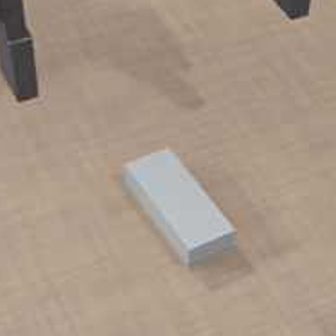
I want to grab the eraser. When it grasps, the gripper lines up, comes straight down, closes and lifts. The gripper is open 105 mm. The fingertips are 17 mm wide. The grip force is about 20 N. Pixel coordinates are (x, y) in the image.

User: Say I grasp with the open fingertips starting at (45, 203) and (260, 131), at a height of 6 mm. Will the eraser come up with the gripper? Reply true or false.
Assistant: true
